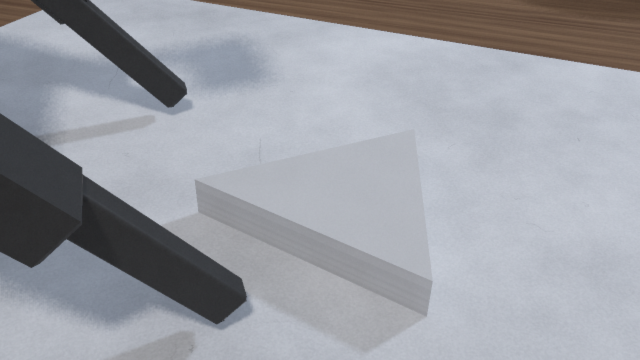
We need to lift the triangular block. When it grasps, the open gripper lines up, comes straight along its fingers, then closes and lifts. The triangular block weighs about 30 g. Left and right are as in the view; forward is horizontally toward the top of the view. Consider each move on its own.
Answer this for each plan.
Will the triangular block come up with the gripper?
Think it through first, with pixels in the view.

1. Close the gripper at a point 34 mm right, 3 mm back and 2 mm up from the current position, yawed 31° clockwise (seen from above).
Open fingertips: (247, 298) and (343, 103)
Their height above the table: 9 mm
Way in: clear.
The fingers overlap it by 9 mm from their tips.
They meet a corner or a slope.
That's too steep for friction to hold.
Answer: No

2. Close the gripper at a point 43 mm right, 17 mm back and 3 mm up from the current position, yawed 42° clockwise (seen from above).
Open fingertips: (239, 327) and (393, 122)
Their height above the table: 10 mm
Way in: clear.
The fingers overlap it by 8 mm from their tips.
They meet a corner or a slope.
That's too steep for friction to hold.
Answer: No
